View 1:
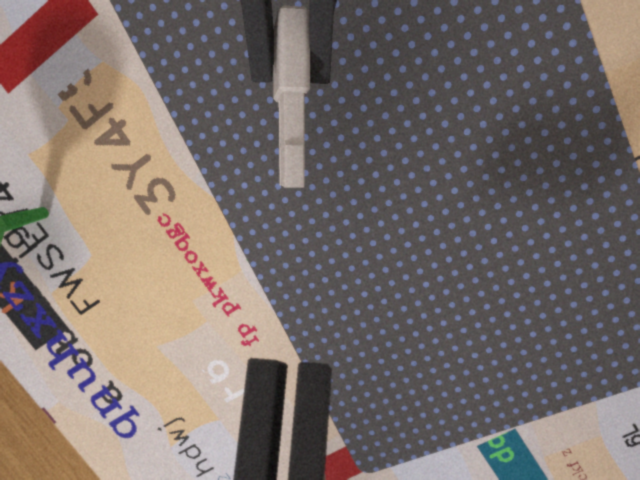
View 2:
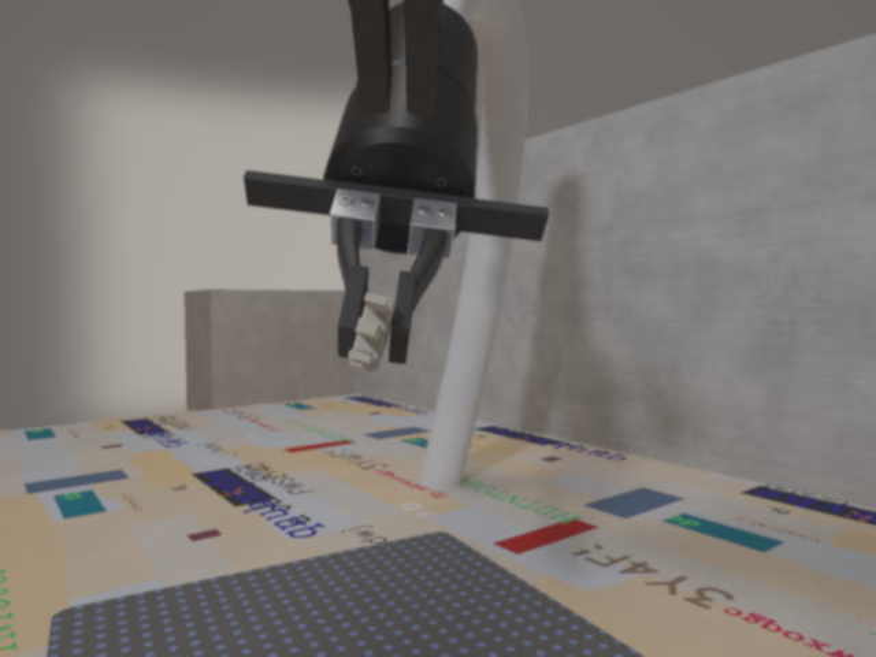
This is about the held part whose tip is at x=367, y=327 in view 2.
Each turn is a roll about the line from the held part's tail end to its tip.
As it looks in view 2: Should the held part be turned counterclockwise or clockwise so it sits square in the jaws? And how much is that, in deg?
counterclockwise, 9 deg

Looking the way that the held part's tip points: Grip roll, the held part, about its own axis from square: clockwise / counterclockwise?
counterclockwise

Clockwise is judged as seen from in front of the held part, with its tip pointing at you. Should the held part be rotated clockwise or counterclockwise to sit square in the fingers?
counterclockwise

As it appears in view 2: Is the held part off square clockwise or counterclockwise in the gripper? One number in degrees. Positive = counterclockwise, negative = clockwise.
-9
